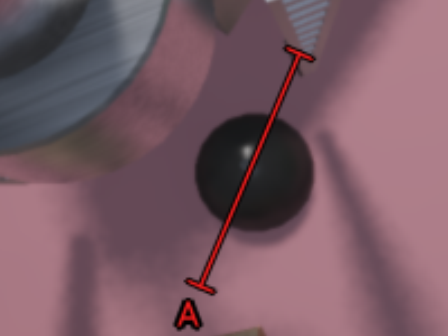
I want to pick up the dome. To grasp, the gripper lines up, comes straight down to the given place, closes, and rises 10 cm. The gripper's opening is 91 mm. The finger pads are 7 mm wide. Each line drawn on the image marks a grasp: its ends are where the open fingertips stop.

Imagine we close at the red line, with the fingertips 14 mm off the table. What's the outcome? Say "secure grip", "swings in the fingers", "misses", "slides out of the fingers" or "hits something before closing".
slides out of the fingers
